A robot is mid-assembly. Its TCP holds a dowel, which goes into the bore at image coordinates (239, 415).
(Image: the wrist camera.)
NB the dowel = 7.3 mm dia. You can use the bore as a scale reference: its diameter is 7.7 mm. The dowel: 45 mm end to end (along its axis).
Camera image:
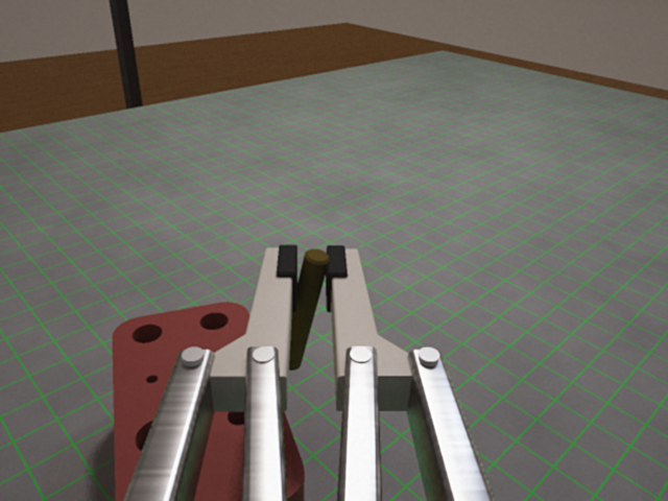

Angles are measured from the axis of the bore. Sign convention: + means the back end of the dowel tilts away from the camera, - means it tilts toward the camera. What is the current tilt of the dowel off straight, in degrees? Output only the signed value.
-5
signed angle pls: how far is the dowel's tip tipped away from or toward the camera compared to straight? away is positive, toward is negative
+5°
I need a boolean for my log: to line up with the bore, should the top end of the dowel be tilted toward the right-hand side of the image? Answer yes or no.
no
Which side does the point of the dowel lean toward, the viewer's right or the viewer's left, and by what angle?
The viewer's left, 10°
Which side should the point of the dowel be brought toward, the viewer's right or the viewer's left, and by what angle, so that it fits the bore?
The viewer's right, 10°
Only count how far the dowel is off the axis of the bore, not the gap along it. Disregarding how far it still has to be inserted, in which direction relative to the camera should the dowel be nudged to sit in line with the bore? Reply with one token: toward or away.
toward
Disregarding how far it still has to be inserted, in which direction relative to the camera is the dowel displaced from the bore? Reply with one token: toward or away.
away
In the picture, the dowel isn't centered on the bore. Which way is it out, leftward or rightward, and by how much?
Rightward, 16.5 mm
